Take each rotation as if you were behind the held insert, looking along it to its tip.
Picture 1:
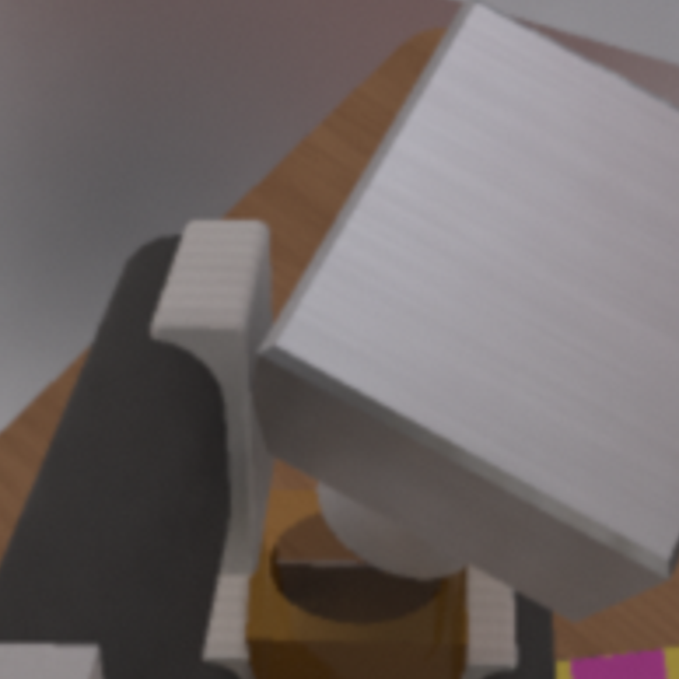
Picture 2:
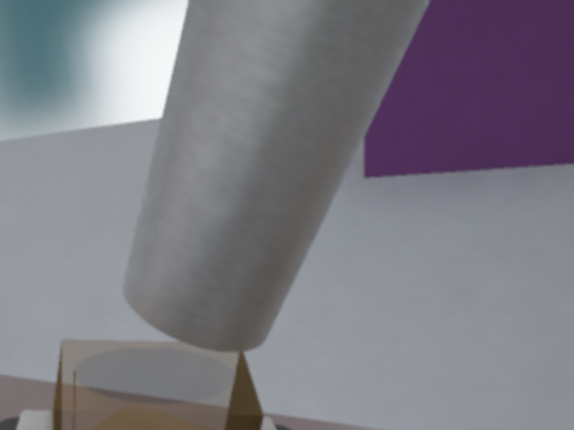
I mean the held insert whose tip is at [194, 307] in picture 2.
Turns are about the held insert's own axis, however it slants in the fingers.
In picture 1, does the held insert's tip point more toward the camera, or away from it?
away
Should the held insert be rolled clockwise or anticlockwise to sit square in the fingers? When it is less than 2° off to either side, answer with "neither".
anticlockwise
